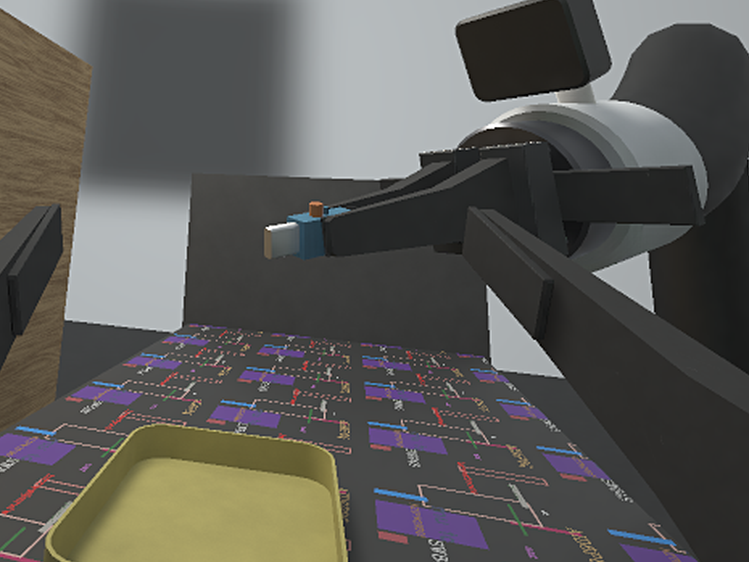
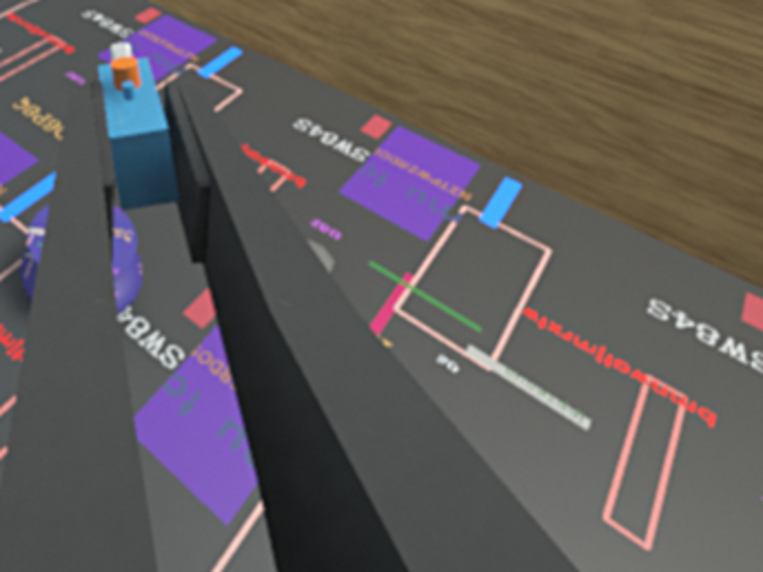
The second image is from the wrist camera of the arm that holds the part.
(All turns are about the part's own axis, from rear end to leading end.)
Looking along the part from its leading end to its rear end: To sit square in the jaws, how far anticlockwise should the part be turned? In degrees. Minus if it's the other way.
+11
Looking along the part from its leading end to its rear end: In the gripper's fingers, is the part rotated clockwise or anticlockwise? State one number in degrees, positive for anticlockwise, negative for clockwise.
-11
